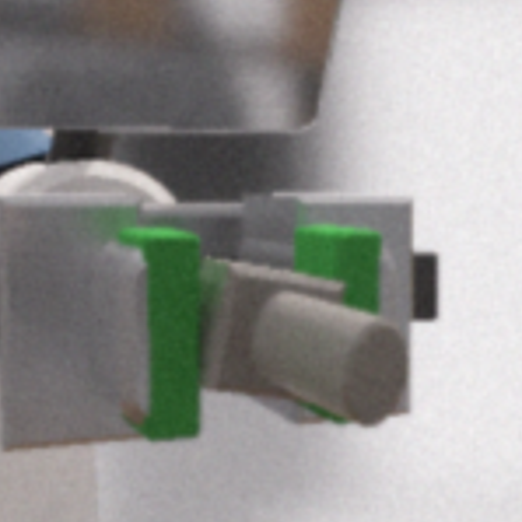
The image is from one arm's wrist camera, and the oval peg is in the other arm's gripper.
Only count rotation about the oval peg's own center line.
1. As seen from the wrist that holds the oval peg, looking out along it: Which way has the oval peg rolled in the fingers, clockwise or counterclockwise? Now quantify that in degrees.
Counterclockwise, 11 degrees
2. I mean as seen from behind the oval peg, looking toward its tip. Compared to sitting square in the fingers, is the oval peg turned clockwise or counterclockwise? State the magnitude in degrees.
Counterclockwise, 11 degrees
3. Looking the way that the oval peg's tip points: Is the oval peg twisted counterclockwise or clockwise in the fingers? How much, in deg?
Counterclockwise, 11 degrees
